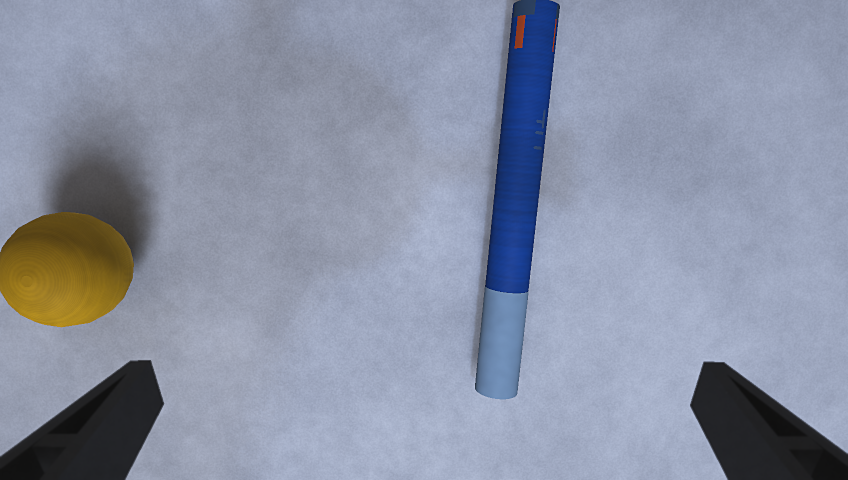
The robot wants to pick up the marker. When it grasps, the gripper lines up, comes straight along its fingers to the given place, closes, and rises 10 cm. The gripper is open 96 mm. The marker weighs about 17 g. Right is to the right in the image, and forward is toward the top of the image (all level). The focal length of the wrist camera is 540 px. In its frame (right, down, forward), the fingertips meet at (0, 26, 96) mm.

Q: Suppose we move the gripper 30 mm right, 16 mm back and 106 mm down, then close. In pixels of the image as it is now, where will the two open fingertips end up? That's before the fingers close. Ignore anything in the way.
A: (380, 310) and (635, 311)

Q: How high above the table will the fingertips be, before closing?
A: 7 mm

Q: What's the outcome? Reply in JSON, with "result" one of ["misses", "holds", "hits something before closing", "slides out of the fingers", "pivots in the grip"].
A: {"result": "holds"}

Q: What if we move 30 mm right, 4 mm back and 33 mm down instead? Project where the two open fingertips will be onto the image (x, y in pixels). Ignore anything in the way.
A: (350, 342) and (750, 343)

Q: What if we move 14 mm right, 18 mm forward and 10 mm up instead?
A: (208, 297) and (826, 298)
